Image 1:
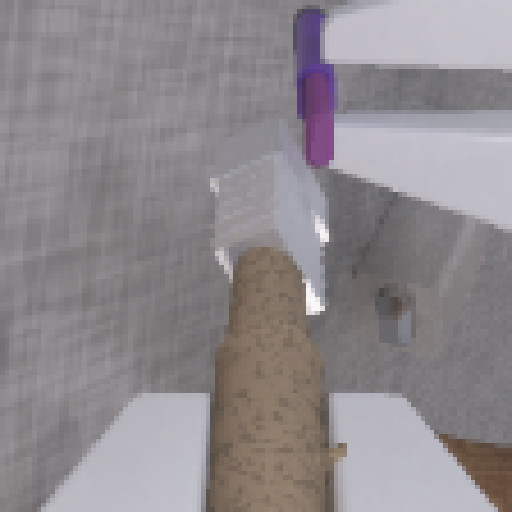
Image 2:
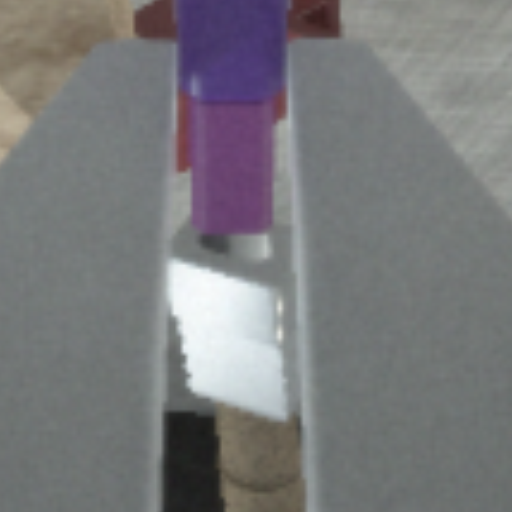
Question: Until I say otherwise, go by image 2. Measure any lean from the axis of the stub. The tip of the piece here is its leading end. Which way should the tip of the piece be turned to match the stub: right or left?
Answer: Right
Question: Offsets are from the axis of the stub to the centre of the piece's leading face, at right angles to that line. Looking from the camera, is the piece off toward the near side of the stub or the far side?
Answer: Far side
